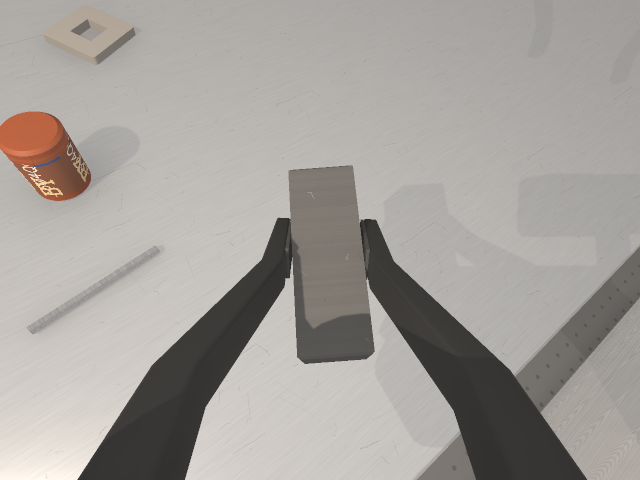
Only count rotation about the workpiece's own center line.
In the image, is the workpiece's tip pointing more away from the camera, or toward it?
Away
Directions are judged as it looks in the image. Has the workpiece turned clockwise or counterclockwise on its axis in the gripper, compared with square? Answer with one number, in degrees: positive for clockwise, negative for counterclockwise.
-2
